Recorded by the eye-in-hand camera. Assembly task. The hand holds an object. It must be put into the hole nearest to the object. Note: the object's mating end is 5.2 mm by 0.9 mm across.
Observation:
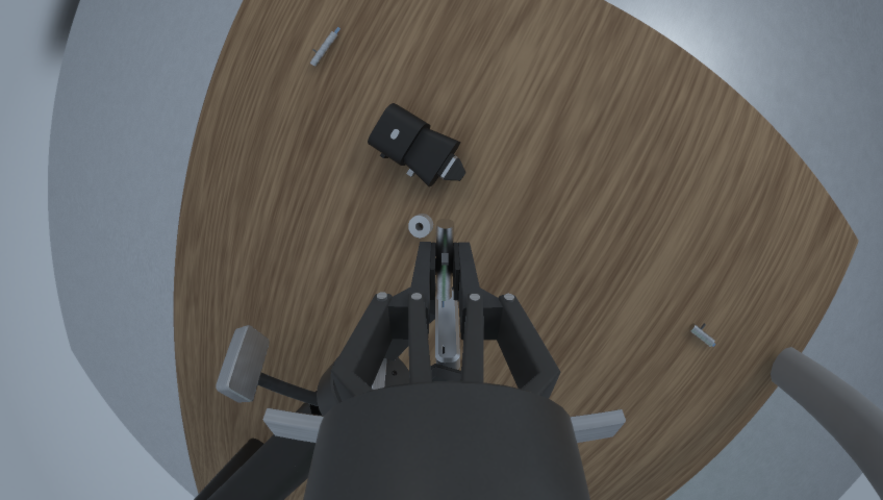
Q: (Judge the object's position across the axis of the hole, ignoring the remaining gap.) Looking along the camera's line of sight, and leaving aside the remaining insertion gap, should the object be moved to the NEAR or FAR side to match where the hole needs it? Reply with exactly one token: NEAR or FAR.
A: FAR

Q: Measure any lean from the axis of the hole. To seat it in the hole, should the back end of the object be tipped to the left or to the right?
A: left

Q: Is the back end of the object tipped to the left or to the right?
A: right

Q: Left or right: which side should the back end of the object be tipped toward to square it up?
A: Left

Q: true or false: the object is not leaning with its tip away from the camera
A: true

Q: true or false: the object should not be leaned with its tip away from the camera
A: false

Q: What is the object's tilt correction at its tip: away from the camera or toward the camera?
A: The tip needs 10.5° away from the camera.
